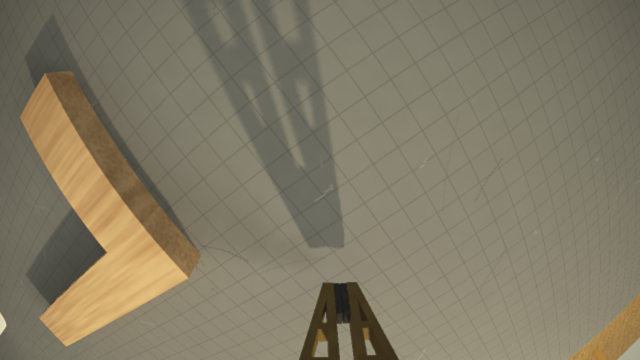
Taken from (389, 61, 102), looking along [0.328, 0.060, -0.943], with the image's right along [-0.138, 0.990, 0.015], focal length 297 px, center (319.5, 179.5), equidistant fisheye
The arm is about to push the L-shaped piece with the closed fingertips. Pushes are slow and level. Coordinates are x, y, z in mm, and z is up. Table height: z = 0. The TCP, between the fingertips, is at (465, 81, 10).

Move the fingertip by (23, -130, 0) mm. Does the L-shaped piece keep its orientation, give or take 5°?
Yes

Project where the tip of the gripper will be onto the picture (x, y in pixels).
(78, 273)
